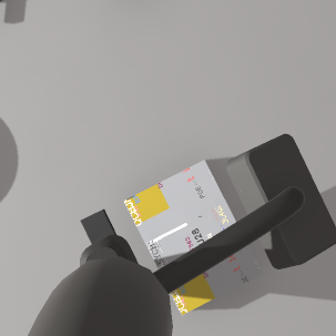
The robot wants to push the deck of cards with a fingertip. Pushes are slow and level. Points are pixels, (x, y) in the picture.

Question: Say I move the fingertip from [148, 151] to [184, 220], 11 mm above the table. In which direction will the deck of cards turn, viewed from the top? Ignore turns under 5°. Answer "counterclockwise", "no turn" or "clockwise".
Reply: no turn
